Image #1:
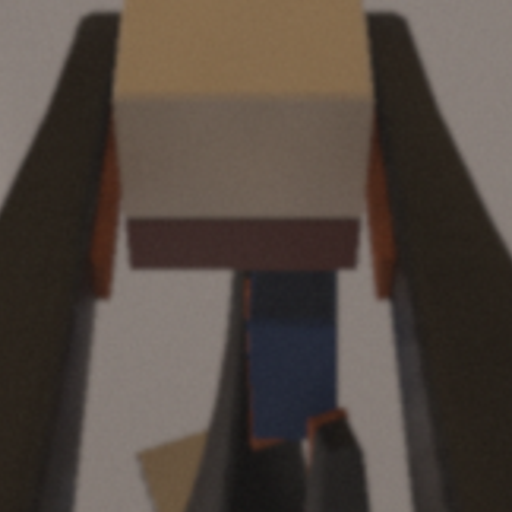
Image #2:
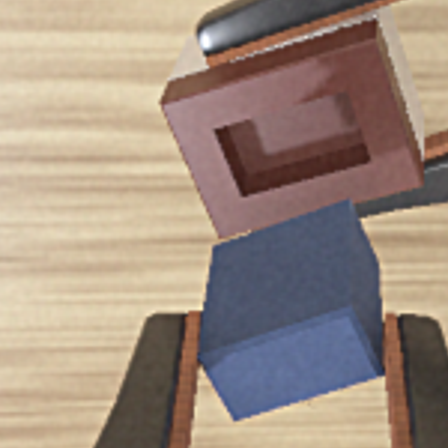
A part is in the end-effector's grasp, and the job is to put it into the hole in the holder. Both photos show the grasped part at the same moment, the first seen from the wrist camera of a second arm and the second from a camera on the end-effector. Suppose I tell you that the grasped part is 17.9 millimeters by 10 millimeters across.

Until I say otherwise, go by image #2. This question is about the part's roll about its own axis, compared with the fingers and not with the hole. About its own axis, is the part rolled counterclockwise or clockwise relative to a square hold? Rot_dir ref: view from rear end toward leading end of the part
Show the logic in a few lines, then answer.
Across its leading end, its midline runs from [235, 272] to [359, 230]
Square in the fingers, that would run from [229, 249] to [364, 253]
So it's rolled about 24° counterclockwise
So: Counterclockwise
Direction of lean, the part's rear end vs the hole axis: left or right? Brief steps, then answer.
Leading end at [296, 251]
20 mm back along its center line: [291, 351]
If it were straight, that would be at [281, 347]
The difference has a component of 10.8 px right
At about 9.23 px/mm, that's 10.8 / 9.23 = 1.2 mm
Its rear end leans asin(1.2 / 20) = 3° that way, so its leading end points left
So: Right
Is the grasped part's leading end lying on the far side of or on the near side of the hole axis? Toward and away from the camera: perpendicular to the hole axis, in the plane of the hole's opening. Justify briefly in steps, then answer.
Image #2: leading end at [296, 251], hole at [292, 145]
Image #1: leading end at [294, 257], hole at [243, 153]
Let g be the gap along the axis, d the offset away from image #2's camera, and s the offset to the right in image #2
s ≈ 2.9 mm
In image #2 it looks 12.5 mm out along the axis: 0.45 g + 0.89 d - 0.02 s = 12.5
In image #1 it looks 11.6 mm out along the axis: 0.66 g - 0.36 d + 0.66 s = 11.6
Solving: g = 17.5 mm, d = 5.2 mm
So: Far side
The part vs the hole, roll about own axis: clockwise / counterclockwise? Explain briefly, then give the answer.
Across its leading end, its midline runs from [235, 272] to [359, 230]
Matched to the hole, that would run from [233, 269] to [361, 233]
So it's rolled about 3° counterclockwise
So: Counterclockwise
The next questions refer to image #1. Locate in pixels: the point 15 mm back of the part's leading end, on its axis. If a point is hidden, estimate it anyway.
[296, 337]
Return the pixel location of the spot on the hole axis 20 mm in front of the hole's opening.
[243, 269]
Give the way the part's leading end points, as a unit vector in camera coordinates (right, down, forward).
[-0.04, -0.78, -0.62]
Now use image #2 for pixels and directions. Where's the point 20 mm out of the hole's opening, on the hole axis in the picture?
[277, 221]
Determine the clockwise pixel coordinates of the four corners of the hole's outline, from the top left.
[212, 129], [347, 90], [372, 162], [241, 197]
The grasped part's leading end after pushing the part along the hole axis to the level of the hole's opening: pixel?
[307, 183]
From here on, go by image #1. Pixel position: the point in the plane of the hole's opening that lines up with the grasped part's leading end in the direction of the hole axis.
[299, 154]
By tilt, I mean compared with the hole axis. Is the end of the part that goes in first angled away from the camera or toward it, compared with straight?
away
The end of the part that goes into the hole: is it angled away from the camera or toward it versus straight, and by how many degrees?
Away from the camera, 3°
